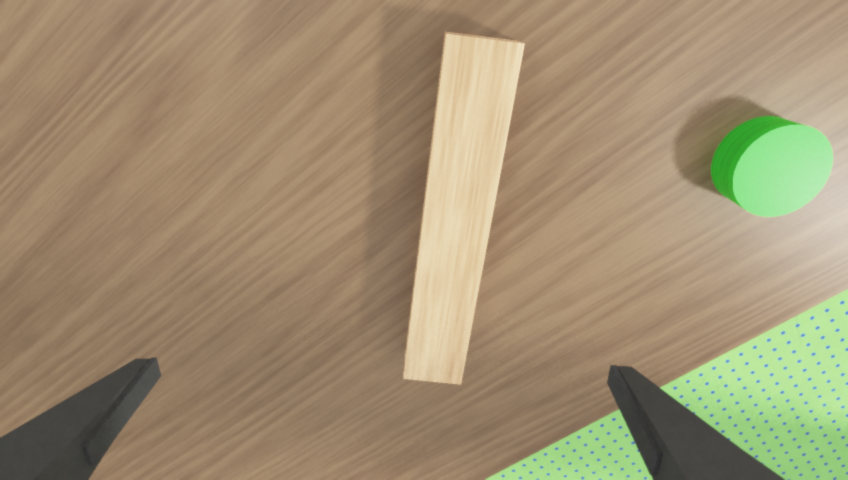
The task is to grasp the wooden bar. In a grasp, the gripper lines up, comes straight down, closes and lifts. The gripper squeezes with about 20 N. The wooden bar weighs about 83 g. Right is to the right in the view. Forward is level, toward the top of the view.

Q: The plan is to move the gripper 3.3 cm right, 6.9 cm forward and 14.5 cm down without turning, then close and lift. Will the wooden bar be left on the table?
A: Yes

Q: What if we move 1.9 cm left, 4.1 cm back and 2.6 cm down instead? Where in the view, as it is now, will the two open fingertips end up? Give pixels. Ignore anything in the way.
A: (167, 416) and (498, 422)

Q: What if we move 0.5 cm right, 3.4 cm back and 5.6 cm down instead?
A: (271, 341) and (559, 346)

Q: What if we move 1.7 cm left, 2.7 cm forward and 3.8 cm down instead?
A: (143, 199) and (515, 204)

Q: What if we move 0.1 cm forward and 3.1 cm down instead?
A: (212, 294) and (573, 299)

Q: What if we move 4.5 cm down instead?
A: (230, 273) and (562, 278)
